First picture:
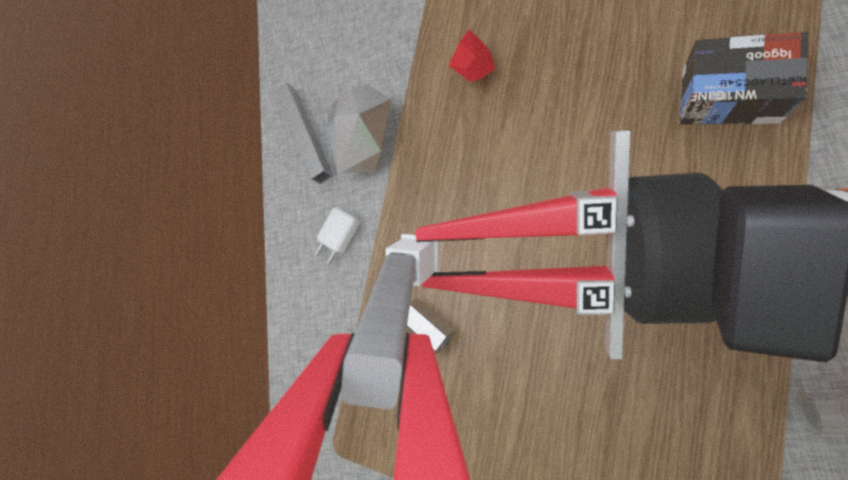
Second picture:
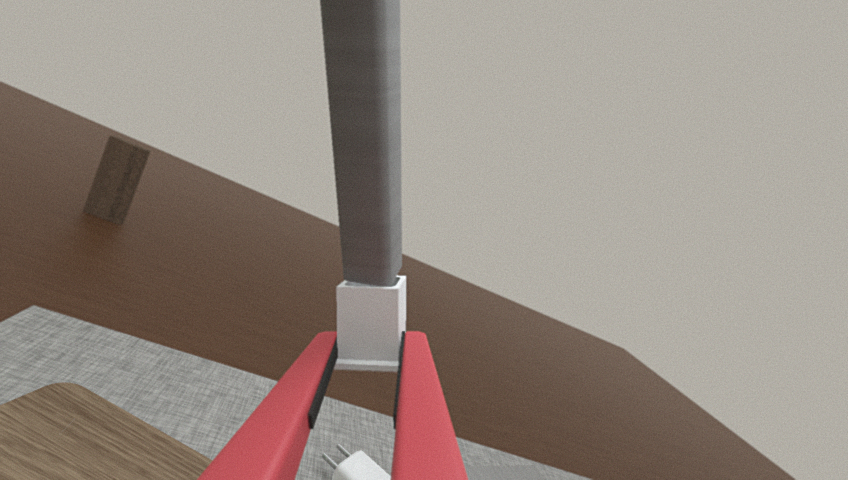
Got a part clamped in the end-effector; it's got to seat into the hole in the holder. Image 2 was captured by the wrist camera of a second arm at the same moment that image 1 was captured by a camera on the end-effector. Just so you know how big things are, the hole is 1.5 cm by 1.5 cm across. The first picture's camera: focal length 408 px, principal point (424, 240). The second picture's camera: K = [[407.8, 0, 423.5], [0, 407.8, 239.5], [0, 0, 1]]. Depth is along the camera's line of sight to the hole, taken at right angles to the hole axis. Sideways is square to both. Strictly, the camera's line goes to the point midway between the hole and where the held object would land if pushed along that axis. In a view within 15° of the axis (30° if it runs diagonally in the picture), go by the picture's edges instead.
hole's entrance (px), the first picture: (402, 267)
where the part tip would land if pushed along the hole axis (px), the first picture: (402, 267)
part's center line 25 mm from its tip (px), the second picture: (370, 192)
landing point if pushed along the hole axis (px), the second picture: (373, 281)
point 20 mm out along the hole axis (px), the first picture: (383, 281)
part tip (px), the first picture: (399, 269)
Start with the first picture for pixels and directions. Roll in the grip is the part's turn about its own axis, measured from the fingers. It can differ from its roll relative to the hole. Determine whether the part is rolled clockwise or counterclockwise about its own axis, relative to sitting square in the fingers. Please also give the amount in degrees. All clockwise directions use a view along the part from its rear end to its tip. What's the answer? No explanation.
9 degrees clockwise
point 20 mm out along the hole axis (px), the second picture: (373, 214)
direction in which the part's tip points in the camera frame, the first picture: [0.02, -0.23, 0.97]
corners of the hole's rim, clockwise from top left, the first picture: (388, 251), (416, 254), (417, 283), (389, 279)
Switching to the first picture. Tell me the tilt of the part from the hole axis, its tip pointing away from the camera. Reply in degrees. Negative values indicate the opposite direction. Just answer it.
+18
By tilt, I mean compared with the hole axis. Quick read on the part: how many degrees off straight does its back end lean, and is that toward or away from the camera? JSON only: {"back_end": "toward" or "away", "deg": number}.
{"back_end": "toward", "deg": 18}
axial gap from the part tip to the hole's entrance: 3.1 mm
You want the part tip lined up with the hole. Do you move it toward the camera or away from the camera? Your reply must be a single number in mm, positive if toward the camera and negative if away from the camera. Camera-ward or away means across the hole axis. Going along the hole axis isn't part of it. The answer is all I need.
0.0
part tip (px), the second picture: (373, 270)
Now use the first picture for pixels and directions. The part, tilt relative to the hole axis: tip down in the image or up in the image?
up
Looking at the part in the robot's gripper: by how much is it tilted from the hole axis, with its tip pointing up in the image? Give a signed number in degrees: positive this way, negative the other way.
+11
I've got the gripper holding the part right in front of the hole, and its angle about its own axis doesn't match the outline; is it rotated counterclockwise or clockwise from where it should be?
It's rotated 9° clockwise from where it should be.
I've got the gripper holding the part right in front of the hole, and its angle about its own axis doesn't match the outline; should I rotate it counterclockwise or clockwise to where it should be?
Rotate it 9° counterclockwise.
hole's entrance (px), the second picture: (373, 281)
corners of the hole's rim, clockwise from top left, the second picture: (342, 285), (355, 275), (401, 276), (394, 287)
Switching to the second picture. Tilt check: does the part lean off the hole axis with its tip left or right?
right
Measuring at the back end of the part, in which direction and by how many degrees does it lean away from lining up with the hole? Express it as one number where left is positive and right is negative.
+2°
